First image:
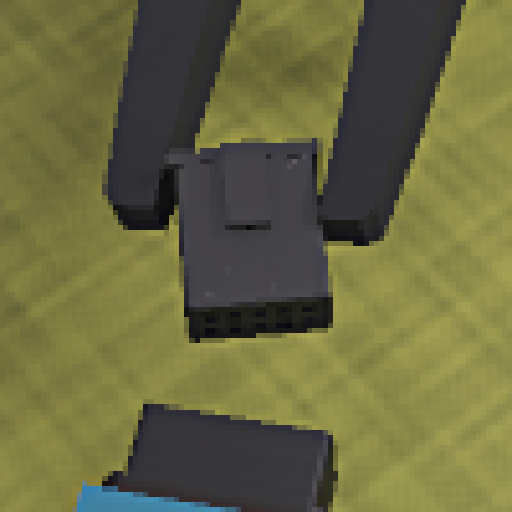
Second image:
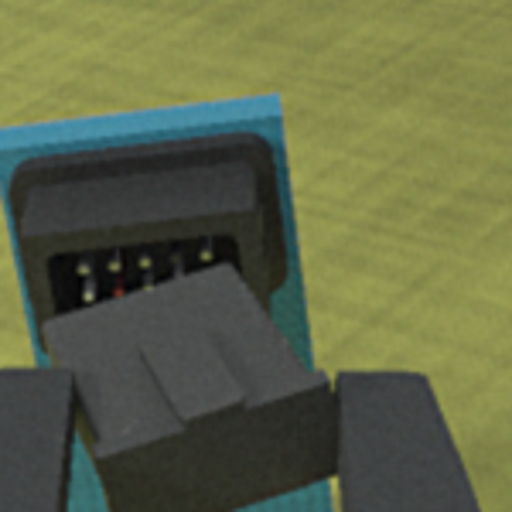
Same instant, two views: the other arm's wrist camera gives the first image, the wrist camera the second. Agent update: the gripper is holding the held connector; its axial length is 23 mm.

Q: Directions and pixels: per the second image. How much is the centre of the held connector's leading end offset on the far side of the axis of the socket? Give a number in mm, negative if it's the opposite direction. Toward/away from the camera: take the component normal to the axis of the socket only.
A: -4.0

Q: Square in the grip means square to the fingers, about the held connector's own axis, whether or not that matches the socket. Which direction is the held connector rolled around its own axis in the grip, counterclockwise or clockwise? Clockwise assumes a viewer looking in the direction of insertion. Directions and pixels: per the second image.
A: counterclockwise

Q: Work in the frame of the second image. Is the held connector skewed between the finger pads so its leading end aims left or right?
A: left

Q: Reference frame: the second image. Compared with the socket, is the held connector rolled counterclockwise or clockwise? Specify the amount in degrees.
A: counterclockwise, 3 deg

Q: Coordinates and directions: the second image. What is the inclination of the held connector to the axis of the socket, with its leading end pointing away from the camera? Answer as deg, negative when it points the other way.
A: 4

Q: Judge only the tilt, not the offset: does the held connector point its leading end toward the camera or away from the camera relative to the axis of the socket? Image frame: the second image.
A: away
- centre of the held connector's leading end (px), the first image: [259, 320]
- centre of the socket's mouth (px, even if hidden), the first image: [242, 442]
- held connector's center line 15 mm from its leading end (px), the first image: [249, 219]
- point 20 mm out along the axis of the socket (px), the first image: [277, 303]
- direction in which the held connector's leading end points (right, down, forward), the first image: [0.10, 0.88, -0.46]
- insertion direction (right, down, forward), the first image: [-0.21, 0.87, -0.45]
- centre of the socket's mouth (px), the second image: [146, 284]
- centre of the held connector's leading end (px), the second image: [145, 330]
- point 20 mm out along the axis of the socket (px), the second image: [140, 399]
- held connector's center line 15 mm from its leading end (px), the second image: [195, 414]
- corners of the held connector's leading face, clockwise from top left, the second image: [39, 321], [231, 260], [247, 339], [59, 401]
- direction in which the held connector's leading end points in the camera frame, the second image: [-0.26, -0.38, 0.88]
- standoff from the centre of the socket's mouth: 15.0 mm
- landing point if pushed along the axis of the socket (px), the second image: [149, 248]
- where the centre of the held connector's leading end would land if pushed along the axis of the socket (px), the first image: [232, 427]

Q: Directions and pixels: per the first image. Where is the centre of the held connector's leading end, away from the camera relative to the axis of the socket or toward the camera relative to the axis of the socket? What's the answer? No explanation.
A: toward

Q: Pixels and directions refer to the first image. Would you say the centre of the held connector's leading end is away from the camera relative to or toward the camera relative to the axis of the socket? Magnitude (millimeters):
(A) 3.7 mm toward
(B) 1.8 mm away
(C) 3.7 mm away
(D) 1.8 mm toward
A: A

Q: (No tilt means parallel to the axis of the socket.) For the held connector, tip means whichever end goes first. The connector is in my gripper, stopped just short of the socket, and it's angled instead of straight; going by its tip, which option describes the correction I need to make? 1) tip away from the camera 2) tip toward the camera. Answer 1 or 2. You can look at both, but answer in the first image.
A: 1
